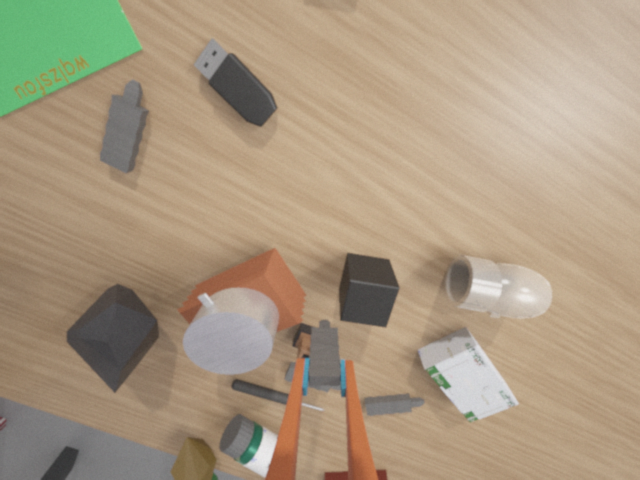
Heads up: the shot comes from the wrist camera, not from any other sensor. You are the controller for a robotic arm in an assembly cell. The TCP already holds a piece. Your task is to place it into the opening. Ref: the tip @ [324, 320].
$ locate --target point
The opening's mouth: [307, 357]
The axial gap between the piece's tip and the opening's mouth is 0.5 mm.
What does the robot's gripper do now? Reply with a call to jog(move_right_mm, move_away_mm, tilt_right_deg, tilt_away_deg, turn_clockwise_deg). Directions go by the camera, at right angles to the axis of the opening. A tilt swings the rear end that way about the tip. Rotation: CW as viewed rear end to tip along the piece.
jog(-8.7, 31.1, -1, 6, 21)

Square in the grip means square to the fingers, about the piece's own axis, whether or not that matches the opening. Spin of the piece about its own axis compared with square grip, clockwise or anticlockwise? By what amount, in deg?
Can't tell exactly from this view: somewhere between 12° clockwise and 20° anticlockwise. I'd look again from closer, or from another side.

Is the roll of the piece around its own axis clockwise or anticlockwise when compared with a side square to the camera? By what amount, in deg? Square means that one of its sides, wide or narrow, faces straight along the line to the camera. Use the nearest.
Hard to tell from this view: probably between 28° clockwise and 3° anticlockwise. I'd look again from closer, or from another side.

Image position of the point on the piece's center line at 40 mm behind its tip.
[324, 373]

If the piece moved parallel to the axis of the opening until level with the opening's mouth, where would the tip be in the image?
[324, 320]

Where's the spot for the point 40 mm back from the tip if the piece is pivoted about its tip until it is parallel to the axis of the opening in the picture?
[322, 379]
